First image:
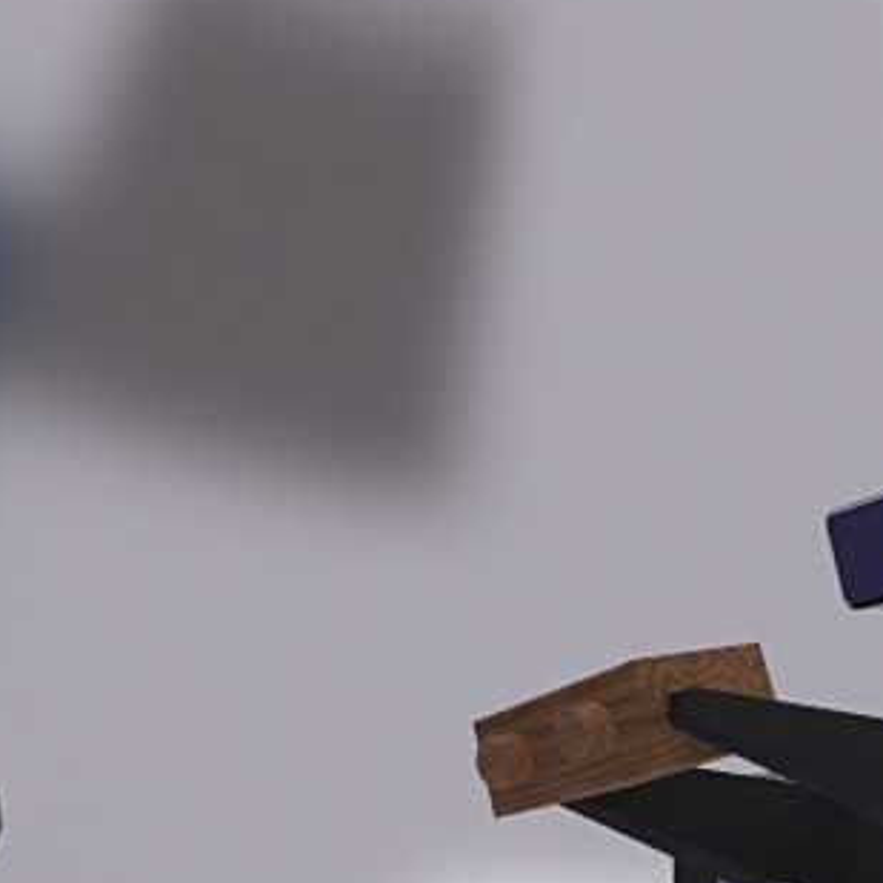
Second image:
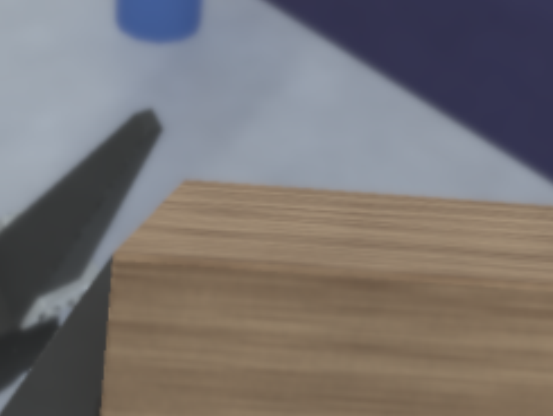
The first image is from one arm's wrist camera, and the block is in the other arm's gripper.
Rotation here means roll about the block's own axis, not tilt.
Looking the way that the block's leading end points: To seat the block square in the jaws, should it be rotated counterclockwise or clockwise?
Counterclockwise
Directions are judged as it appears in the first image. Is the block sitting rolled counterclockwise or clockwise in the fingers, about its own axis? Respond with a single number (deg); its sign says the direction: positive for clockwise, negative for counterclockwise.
-4
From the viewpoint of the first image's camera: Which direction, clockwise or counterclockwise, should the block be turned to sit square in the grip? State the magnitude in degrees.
Clockwise, 4 deg
